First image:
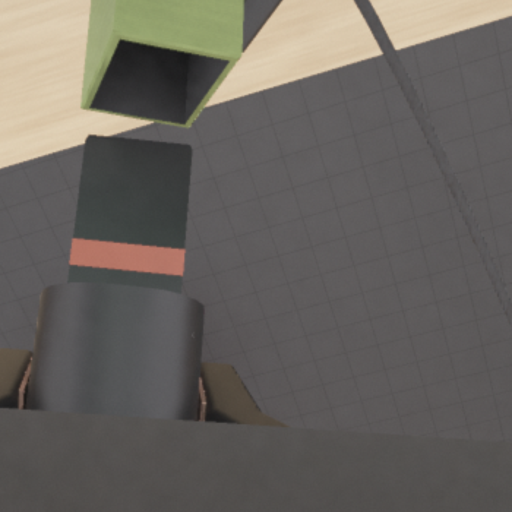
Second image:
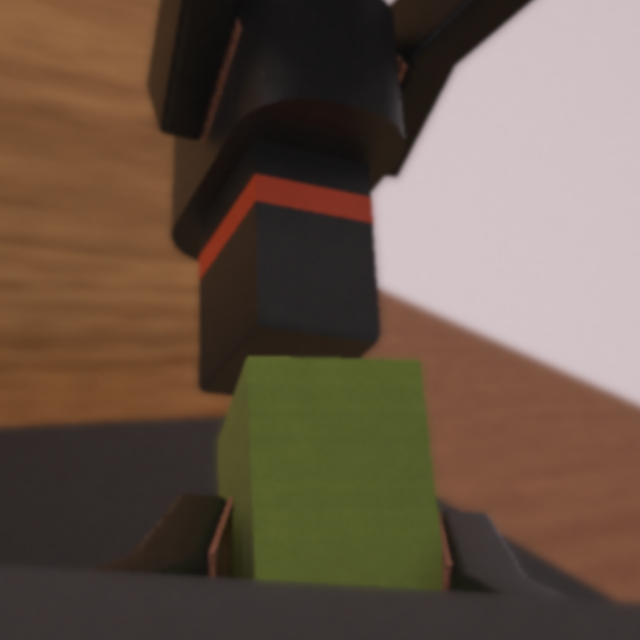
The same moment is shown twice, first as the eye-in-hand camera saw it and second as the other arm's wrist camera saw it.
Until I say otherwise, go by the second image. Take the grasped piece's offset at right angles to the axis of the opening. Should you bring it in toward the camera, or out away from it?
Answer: In toward the camera
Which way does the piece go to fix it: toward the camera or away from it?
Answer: Toward the camera, 12 mm.
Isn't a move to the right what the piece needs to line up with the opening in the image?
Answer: Yes
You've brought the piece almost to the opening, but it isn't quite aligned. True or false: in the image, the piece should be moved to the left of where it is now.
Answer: False
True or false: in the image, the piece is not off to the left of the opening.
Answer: False
